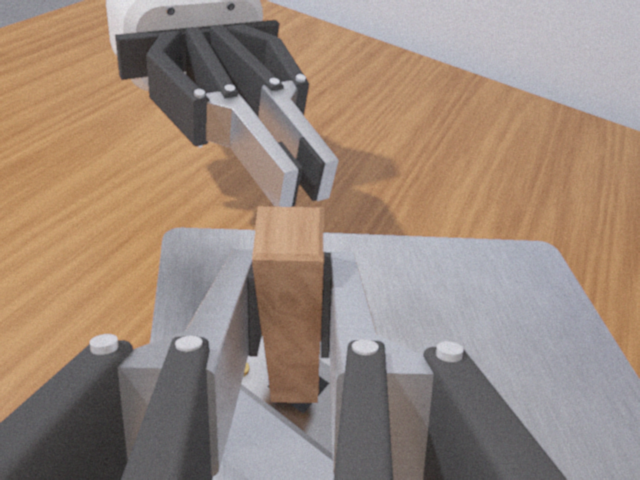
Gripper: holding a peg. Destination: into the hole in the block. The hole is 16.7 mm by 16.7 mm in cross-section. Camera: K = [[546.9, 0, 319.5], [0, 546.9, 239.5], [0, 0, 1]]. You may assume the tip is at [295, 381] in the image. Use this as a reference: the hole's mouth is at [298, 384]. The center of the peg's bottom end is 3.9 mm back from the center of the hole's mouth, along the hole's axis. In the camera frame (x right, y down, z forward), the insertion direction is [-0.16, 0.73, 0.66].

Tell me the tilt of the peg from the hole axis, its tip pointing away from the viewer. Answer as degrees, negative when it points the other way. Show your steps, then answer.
If it were straight, the peg would be seen about 34° from end-on
It's seen about 24° from end-on
Its top leans 34 - 24 = 10° toward the viewer, so its tip points away from the viewer
=> +10
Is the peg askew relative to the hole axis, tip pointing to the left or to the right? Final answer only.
right
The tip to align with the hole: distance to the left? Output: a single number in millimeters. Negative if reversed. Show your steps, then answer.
Tip at [295, 381], hole at [298, 384]
Gap along the axis ≈ 3.9 mm
Pushed straight in, it lands at [294, 387]
Its miss has a component of 3.9 px to the left
Scale that way ≈ 2.72 px/mm
Offset = 3.9 / 2.72 = 1.4 mm
=> -1.4
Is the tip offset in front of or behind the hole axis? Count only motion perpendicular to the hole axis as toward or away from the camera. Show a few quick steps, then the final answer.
Tip at [295, 381], hole at [298, 384]
Gap along the axis ≈ 3.9 mm
Pushed straight in, it lands at [294, 387]
Its miss has a component of 3.8 px toward the viewer
Scale that way ≈ 2.35 px/mm
Offset = 3.8 / 2.35 = 1.6 mm
=> in front
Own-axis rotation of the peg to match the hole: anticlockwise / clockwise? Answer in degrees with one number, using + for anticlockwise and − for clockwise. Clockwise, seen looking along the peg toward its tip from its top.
-36
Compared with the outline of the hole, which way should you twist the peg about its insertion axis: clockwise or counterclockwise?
Twist it clockwise.
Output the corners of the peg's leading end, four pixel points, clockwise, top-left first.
[277, 363], [315, 363], [314, 400], [274, 400]
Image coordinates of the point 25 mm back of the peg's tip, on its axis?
[294, 350]
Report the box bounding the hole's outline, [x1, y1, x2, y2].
[266, 358, 329, 414]
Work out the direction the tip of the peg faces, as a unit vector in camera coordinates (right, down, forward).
[-0.02, 0.62, 0.79]
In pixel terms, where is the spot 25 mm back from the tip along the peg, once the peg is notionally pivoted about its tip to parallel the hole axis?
[305, 339]
